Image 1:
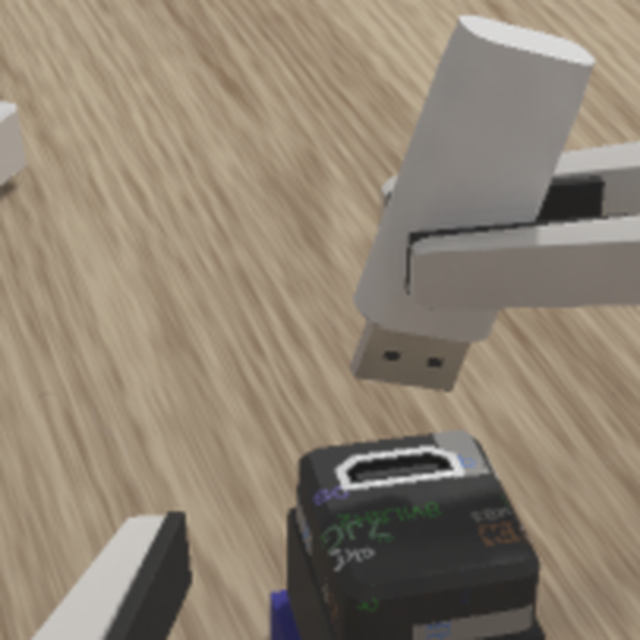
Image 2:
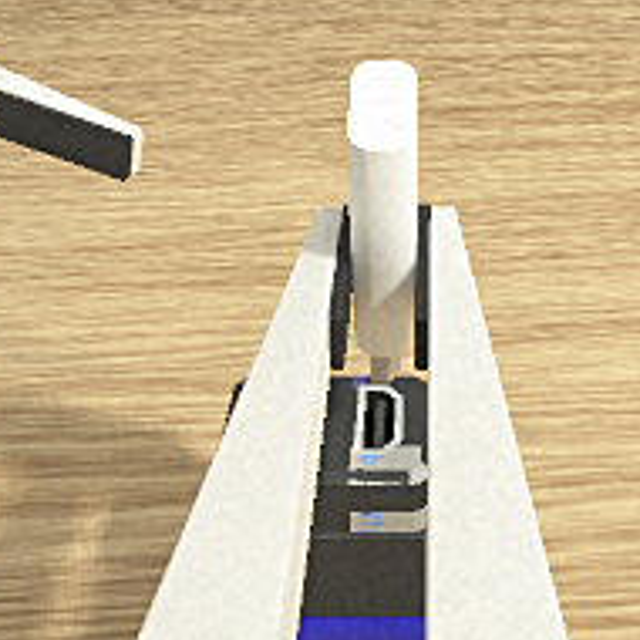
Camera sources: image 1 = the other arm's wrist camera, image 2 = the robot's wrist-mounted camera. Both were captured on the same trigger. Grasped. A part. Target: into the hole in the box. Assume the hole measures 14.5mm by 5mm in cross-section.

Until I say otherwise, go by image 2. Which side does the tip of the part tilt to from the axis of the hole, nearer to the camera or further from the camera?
further

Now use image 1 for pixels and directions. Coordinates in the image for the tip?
x=398, y=377

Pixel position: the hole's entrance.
x=398, y=466

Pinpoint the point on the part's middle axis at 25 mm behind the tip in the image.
x=460, y=214

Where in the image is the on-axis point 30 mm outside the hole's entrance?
x=408, y=277

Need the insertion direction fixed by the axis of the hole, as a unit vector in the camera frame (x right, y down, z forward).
[-0.11, 0.87, 0.49]

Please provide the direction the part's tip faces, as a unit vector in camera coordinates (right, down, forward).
[-0.37, 0.86, 0.35]

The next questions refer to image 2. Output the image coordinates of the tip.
x=387, y=346

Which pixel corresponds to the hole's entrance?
x=379, y=419

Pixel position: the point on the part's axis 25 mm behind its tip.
x=385, y=235

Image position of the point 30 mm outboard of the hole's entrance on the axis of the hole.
x=376, y=255

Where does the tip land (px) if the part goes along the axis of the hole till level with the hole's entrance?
x=388, y=418

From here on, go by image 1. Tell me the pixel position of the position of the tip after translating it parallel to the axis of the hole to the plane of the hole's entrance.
x=394, y=460

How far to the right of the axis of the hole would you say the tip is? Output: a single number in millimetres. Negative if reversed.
-0.5
